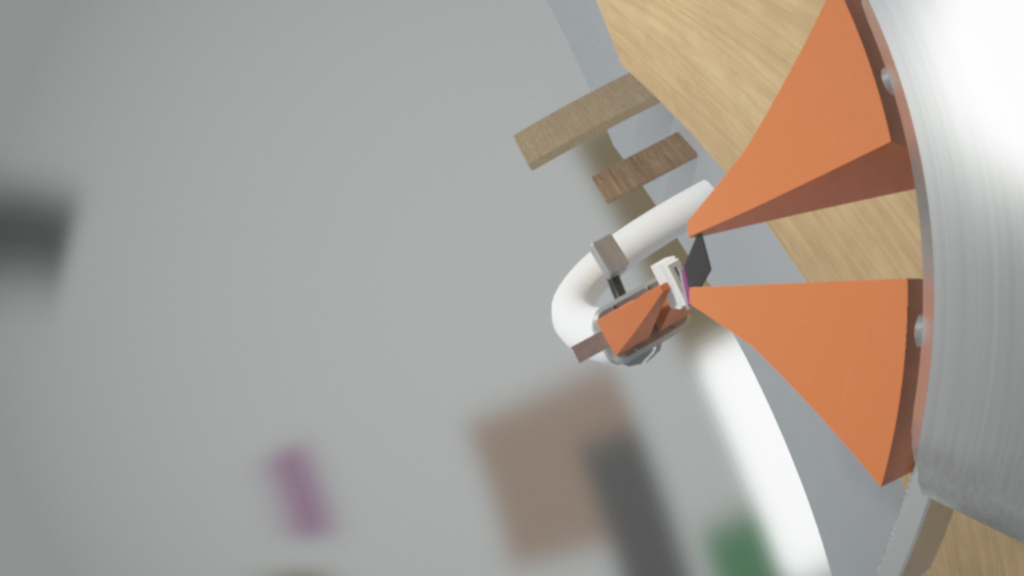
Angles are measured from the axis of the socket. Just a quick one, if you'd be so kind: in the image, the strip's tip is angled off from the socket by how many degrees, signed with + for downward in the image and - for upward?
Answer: +24°

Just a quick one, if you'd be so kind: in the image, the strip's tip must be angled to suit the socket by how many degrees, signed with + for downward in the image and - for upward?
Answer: -24°

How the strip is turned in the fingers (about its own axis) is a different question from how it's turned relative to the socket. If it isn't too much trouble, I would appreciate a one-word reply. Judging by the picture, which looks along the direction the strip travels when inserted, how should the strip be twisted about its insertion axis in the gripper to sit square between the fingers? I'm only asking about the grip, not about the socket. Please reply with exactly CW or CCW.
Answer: CW

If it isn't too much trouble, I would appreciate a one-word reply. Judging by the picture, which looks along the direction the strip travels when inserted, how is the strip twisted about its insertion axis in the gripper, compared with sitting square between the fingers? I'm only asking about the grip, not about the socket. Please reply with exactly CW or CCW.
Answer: CCW

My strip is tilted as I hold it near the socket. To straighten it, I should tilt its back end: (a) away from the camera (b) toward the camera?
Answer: a

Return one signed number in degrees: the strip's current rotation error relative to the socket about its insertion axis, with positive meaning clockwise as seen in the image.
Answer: 24

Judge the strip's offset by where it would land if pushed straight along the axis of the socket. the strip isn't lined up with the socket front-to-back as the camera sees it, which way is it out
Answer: forward, toward the camera

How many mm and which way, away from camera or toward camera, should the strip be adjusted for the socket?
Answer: 10.6 mm away from the camera.

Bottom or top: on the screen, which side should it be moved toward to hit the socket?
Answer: top
